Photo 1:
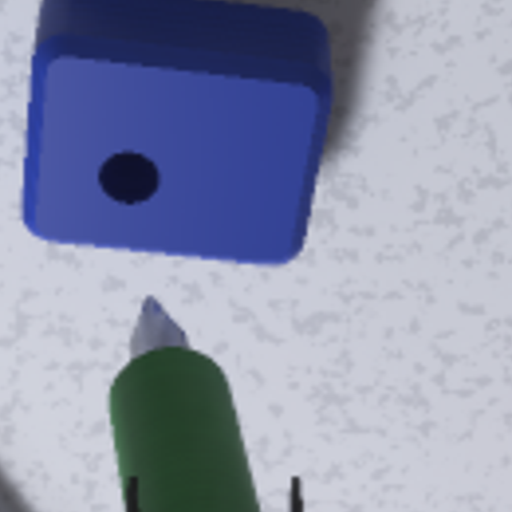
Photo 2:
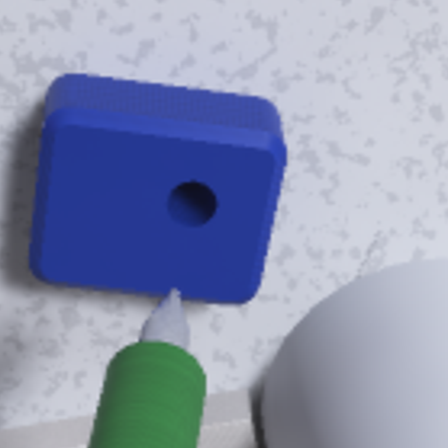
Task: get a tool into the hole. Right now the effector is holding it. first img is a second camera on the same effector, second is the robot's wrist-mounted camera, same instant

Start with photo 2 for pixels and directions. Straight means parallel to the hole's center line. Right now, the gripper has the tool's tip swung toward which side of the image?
Right

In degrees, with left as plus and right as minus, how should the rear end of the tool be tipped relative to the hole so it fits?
-8°

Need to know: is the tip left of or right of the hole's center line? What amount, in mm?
Left, 2.9 mm

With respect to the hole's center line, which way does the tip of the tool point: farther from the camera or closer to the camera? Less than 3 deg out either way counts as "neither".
Closer

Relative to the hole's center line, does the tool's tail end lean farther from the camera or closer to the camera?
Farther
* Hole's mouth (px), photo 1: (129, 178)
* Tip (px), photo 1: (149, 299)
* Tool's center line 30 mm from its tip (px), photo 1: (184, 474)
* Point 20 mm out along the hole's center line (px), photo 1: (121, 286)
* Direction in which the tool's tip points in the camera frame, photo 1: [-0.14, -0.60, 0.78]
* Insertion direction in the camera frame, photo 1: [0.00, -0.68, 0.73]
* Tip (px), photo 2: (174, 291)
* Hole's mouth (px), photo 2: (191, 204)
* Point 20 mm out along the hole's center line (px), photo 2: (197, 278)
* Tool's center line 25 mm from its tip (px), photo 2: (148, 420)
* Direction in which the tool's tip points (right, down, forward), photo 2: [0.13, -0.67, 0.73]
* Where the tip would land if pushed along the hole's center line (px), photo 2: (169, 206)
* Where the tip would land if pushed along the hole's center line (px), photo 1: (155, 176)
